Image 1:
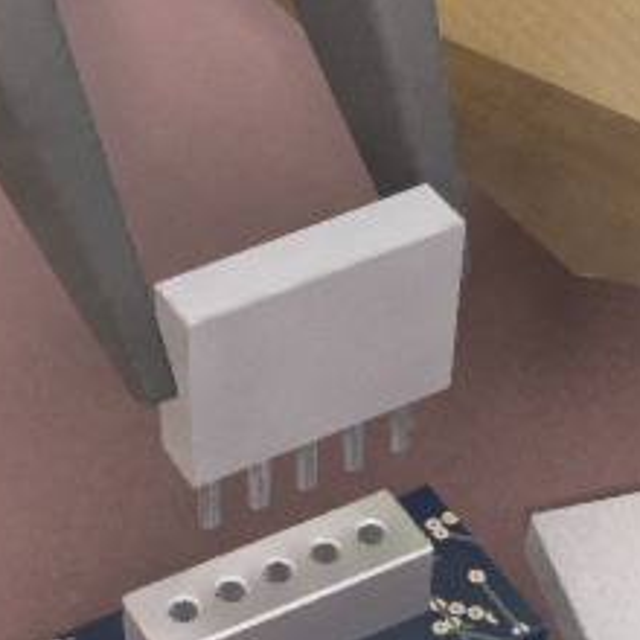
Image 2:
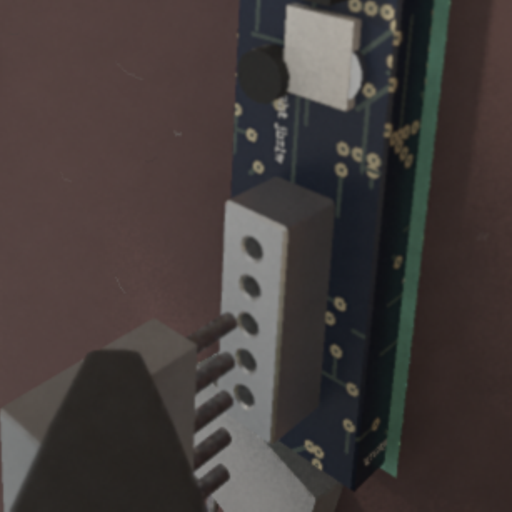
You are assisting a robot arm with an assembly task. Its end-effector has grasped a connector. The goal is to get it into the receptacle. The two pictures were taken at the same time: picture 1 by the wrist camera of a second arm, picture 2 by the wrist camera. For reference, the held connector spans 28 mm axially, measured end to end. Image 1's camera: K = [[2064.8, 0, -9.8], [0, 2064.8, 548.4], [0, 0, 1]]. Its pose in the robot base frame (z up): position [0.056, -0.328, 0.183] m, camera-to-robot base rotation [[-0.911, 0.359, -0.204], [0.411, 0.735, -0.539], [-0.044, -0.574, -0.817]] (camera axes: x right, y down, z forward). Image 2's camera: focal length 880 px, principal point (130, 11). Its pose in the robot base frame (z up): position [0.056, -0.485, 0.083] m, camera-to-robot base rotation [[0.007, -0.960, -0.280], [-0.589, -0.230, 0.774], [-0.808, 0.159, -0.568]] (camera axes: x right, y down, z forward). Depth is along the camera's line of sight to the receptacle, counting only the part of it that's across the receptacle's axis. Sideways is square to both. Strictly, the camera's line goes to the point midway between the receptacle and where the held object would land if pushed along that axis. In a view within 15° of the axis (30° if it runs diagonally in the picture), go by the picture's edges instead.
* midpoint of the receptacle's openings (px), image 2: (247, 325)
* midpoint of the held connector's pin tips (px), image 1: (305, 482)
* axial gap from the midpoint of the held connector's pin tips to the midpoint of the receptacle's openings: 7.1 mm
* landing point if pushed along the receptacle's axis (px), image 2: (266, 369)
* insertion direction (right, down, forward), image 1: [0.10, 0.66, 0.74]
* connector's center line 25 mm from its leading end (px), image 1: (310, 281)
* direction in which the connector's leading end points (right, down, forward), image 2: [0.73, -0.19, 0.66]
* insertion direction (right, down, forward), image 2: [0.73, -0.19, 0.66]
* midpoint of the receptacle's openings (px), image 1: (278, 570)
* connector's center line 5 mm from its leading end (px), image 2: (196, 420)

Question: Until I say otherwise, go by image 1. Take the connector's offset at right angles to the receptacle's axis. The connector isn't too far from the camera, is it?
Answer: Yes, it is.
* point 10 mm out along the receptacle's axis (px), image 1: (279, 499)
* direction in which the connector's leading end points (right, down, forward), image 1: [0.10, 0.66, 0.74]
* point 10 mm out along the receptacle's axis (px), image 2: (190, 363)
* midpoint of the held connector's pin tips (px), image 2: (226, 398)
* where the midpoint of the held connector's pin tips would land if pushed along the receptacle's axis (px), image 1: (303, 532)
